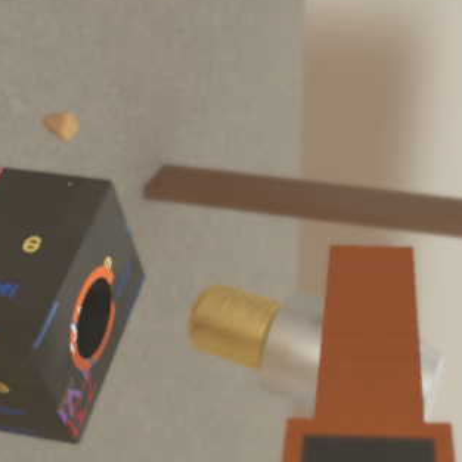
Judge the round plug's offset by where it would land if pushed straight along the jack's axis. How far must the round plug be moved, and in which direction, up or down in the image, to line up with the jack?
2.7 mm down
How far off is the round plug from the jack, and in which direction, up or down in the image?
2.7 mm up
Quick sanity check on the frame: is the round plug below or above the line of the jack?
Above
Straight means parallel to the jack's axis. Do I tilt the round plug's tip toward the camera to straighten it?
Yes.
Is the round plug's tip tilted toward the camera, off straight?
No.
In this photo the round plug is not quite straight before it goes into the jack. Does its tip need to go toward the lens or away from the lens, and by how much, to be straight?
Toward the lens, 7°
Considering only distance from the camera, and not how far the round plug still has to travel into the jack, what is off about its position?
It is too far from the camera
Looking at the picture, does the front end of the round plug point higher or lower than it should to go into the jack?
higher
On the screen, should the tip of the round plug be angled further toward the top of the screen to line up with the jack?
No
